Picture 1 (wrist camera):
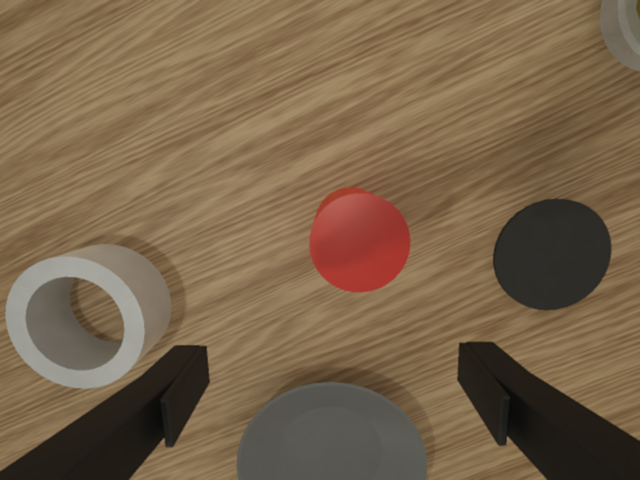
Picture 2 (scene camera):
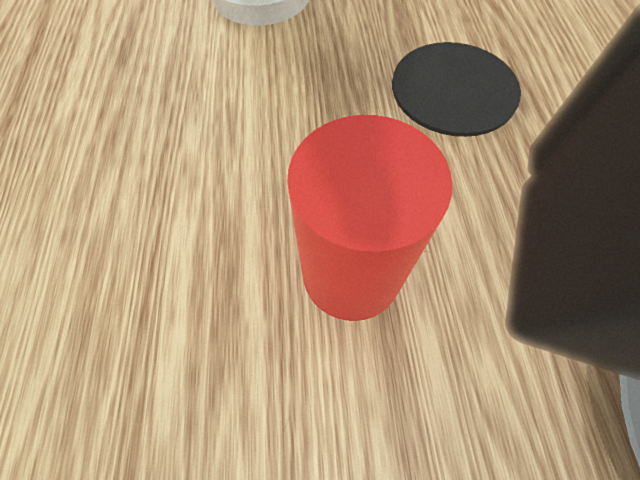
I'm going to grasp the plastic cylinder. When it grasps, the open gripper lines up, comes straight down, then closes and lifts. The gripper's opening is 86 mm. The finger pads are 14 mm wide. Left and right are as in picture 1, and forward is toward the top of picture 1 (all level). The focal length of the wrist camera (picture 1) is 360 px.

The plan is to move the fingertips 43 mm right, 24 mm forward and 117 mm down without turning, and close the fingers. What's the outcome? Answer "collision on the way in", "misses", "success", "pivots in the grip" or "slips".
collision on the way in
